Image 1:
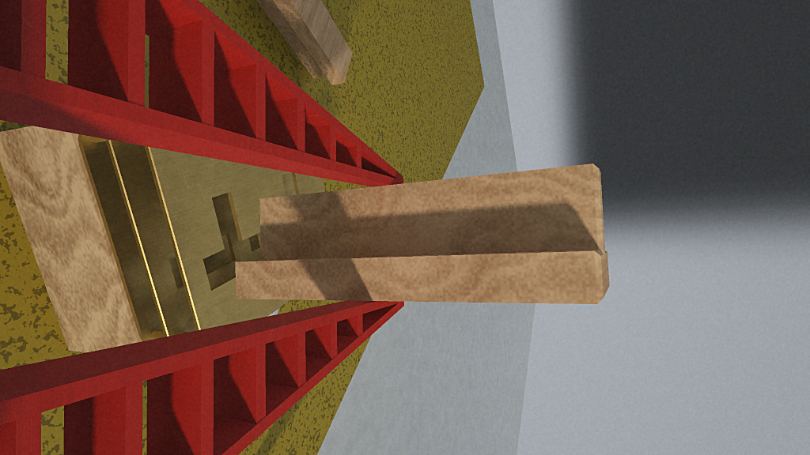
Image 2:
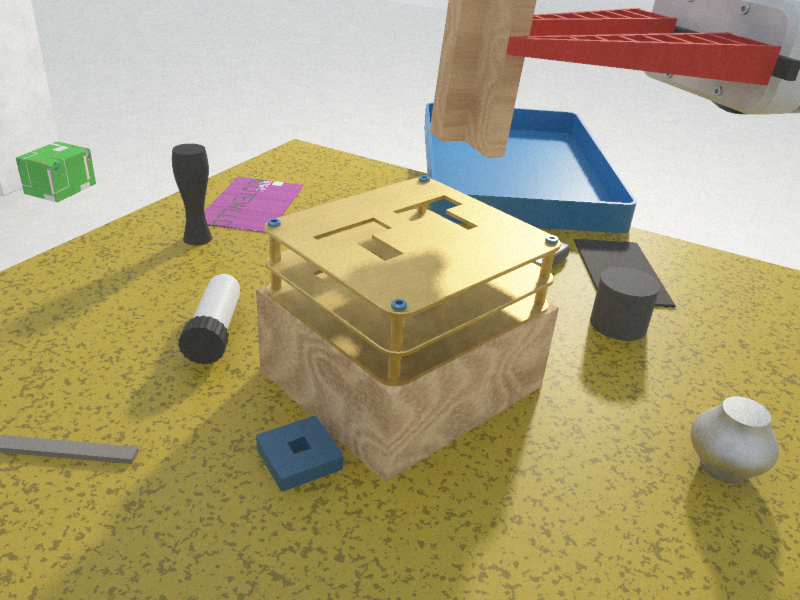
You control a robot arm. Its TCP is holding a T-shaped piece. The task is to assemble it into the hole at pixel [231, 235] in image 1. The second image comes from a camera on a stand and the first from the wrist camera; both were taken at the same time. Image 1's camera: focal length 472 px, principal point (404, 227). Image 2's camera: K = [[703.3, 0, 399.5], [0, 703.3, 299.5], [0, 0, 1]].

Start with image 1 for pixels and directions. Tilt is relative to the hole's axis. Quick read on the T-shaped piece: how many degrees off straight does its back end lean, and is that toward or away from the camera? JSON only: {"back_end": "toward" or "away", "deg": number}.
{"back_end": "toward", "deg": 3}
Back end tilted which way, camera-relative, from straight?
Toward the camera.
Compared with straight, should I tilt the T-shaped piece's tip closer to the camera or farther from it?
Closer to the camera.
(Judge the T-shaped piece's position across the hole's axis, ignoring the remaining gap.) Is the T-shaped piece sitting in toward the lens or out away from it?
in
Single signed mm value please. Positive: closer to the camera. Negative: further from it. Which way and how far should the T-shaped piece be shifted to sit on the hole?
-15.9
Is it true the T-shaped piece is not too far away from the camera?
Yes
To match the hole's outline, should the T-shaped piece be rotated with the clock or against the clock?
against
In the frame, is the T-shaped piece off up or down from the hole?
down
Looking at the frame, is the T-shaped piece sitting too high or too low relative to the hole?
Too low
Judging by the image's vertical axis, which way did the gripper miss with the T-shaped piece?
Down
